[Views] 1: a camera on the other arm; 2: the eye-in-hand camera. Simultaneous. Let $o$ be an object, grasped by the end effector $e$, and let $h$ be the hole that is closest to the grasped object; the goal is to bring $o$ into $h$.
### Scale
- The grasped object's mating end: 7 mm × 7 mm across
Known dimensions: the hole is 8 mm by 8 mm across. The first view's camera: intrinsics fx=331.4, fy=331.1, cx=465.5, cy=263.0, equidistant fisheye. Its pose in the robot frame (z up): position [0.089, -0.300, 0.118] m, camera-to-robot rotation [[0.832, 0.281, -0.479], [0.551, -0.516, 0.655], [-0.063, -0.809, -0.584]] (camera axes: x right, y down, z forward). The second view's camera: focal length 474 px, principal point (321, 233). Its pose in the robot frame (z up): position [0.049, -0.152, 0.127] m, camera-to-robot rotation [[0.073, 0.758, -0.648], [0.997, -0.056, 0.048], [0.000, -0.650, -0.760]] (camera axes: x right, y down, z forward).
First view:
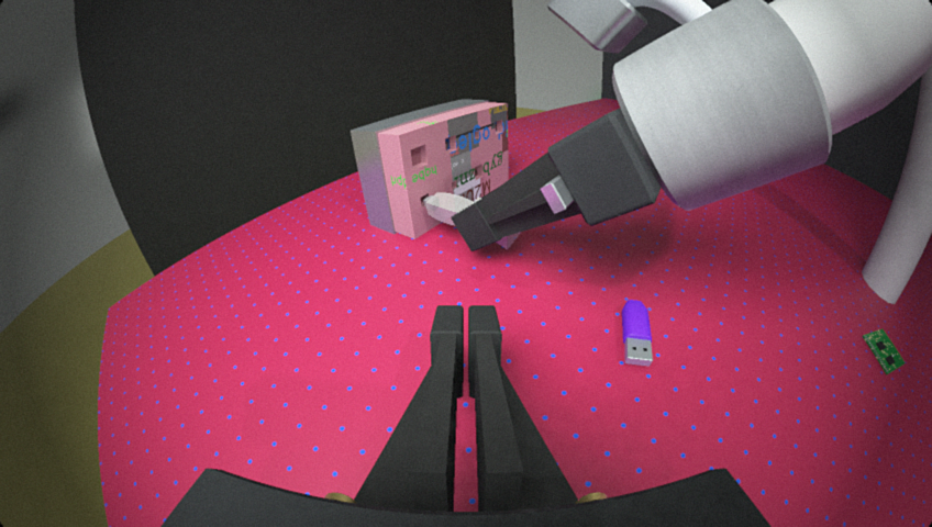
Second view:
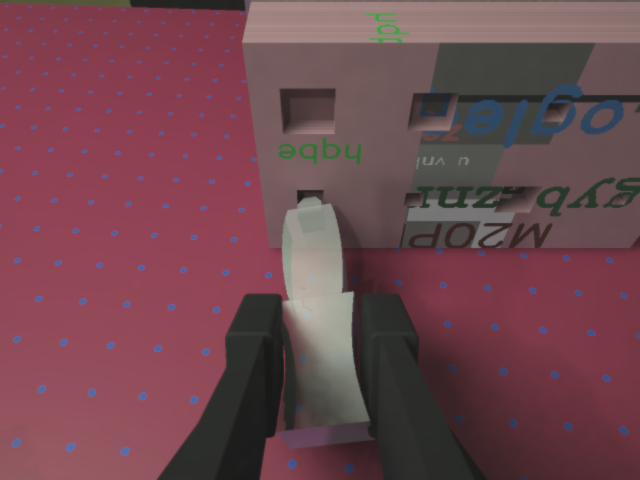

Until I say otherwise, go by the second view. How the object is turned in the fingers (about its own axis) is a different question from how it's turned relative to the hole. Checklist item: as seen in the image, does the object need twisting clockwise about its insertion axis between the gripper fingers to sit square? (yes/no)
Yes
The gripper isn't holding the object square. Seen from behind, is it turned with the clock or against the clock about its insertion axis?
It's turned against the clock.
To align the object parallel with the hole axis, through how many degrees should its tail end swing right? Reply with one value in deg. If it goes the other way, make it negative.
-4
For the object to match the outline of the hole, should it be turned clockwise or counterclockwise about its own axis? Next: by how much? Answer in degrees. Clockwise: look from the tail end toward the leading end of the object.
Clockwise, 9 degrees
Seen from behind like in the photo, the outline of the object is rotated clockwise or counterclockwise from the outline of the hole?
counterclockwise
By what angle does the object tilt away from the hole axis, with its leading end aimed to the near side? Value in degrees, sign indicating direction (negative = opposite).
4
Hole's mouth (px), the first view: (425, 200)
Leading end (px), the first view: (425, 201)
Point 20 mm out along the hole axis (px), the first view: (447, 206)
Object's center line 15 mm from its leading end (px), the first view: (443, 206)
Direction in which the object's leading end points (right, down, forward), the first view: [-0.83, -0.34, 0.44]
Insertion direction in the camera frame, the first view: [-0.79, -0.32, 0.53]
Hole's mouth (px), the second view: (310, 199)
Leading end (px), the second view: (310, 201)
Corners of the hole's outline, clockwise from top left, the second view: (296, 190), (323, 190), (323, 208), (297, 208)
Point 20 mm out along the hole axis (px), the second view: (309, 251)
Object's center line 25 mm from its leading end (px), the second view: (315, 271)
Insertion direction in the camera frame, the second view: [0.00, -0.76, 0.65]
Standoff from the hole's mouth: 0.4 mm
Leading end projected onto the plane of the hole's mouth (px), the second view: (310, 200)
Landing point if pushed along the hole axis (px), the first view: (425, 200)
